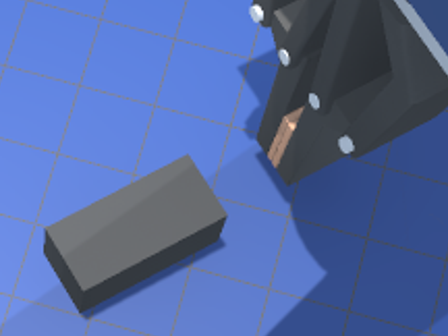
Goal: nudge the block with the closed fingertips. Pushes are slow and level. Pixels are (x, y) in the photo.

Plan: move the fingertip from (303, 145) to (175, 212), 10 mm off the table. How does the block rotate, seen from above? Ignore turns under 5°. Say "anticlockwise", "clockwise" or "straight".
straight
